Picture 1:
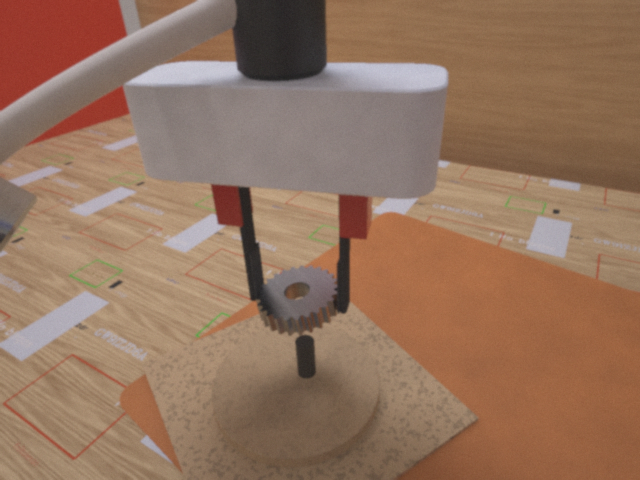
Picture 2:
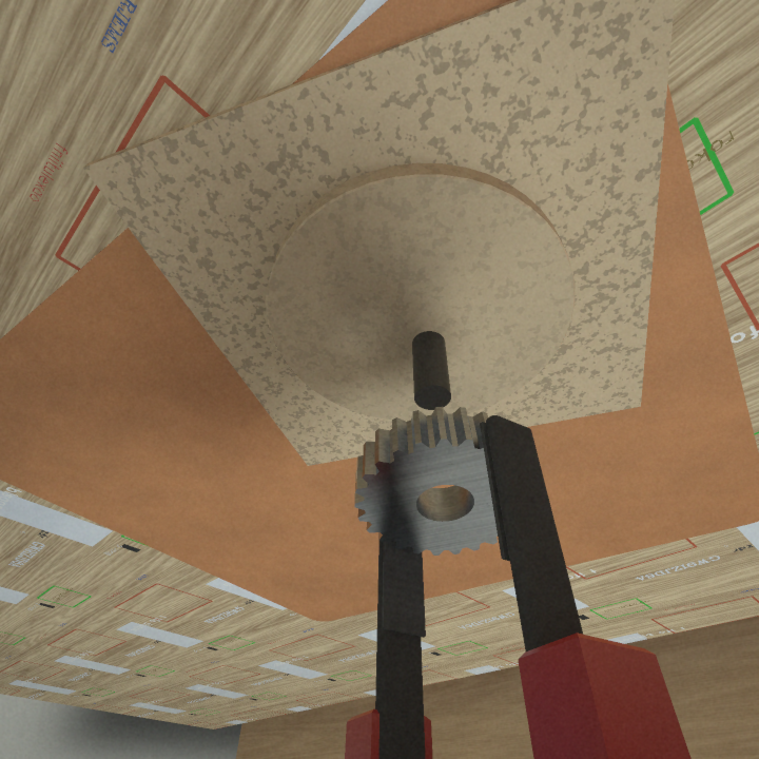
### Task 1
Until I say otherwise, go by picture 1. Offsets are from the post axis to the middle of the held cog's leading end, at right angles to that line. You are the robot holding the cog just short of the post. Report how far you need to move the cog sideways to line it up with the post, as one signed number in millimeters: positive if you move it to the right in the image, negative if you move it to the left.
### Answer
+1 mm

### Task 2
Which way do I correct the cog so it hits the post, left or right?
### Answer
right

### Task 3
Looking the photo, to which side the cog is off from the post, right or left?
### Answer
Left

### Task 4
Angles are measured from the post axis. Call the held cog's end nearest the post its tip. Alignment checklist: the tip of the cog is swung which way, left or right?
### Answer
right
